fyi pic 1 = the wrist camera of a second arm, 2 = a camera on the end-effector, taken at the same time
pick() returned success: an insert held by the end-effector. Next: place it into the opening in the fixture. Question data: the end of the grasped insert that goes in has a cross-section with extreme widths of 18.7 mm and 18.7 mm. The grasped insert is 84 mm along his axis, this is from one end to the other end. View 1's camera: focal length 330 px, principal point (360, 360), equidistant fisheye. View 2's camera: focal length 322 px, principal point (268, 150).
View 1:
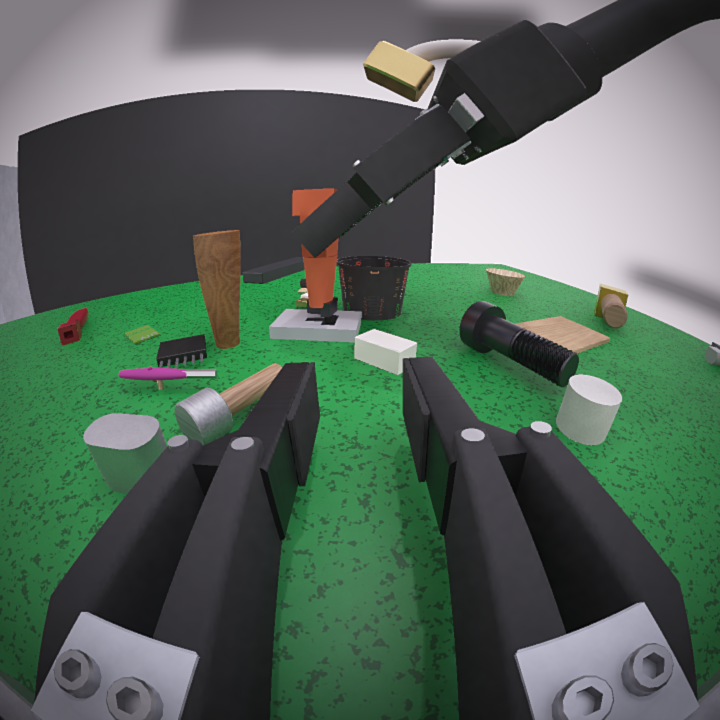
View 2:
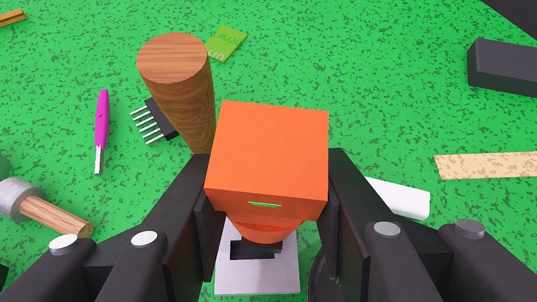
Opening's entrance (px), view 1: (321, 319)
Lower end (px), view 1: (321, 313)
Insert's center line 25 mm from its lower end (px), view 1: (320, 277)
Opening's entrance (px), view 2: (252, 236)
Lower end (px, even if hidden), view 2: (262, 232)
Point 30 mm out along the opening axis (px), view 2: (248, 218)
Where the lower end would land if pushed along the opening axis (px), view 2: (263, 233)
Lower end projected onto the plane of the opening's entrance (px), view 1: (321, 317)
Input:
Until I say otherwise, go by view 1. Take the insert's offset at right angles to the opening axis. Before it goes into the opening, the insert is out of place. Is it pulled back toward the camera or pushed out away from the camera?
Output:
Pushed out
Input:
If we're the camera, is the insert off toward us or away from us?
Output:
away from us
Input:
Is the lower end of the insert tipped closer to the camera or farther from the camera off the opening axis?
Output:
Closer
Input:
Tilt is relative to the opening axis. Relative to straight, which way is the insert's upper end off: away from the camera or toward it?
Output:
Its upper end is off away from the camera.
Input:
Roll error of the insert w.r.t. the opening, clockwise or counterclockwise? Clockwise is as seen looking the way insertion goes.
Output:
Clockwise
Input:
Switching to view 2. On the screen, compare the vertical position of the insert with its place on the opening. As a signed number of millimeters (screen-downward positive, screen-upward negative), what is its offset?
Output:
-1.5 mm
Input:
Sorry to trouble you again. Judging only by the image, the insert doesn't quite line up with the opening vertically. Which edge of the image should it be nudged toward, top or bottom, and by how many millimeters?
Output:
Bottom, 1.5 mm
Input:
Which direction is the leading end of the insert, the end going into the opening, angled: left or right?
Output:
left
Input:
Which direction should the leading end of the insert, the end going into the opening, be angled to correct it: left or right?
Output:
right
